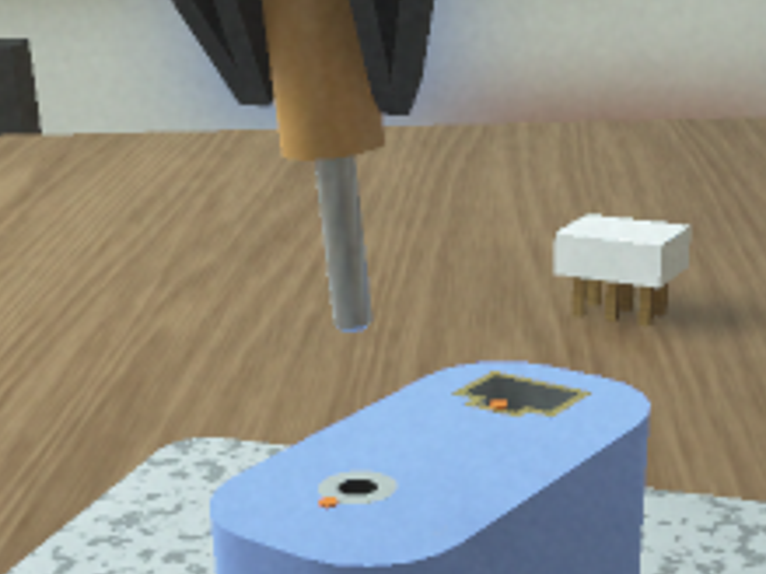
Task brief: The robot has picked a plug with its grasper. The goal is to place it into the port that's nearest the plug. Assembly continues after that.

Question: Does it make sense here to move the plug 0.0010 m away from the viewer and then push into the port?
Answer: No. That move goes the wrong way. Tilt the plug's rear end 4 degrees to the right, pivoting on its lower end. Move the plug 0.0010 m toward the viewer. Then slide it straight in.

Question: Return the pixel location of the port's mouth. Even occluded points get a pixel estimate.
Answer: [357, 487]

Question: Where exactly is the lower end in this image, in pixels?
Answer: [353, 327]

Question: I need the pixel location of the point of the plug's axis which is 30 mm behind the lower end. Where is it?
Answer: [318, 15]

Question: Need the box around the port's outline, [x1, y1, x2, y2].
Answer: [337, 479, 378, 496]

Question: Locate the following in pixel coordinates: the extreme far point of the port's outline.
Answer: [357, 479]

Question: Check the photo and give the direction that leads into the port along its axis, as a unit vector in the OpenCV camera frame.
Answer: [0.04, 0.88, 0.48]

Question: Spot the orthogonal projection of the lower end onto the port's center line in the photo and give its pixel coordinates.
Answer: [351, 331]

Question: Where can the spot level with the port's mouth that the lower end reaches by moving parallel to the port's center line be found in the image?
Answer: [360, 483]

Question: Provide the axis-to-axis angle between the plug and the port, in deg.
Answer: 4 degrees
